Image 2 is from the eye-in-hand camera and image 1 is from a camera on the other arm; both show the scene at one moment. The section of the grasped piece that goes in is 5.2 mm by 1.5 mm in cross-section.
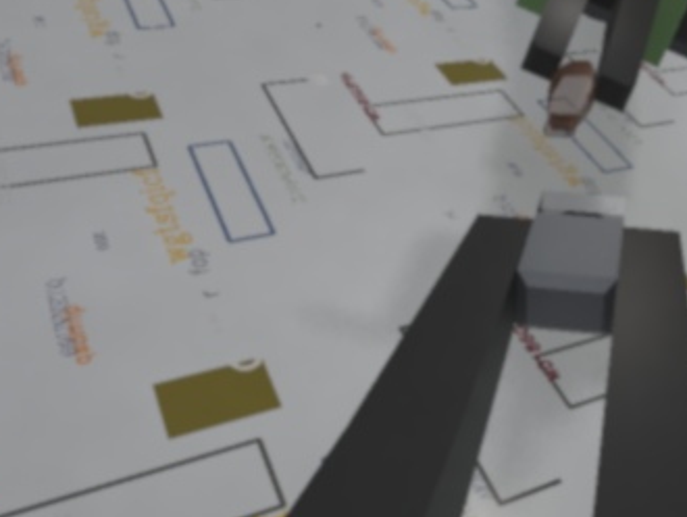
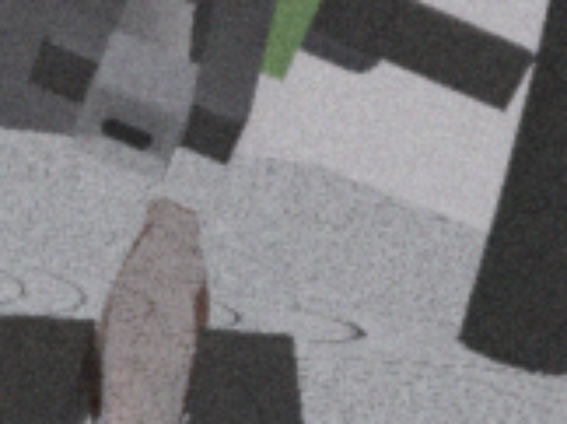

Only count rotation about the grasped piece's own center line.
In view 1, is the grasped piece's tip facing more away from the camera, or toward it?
toward

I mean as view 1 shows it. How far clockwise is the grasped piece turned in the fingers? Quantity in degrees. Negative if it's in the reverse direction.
-21
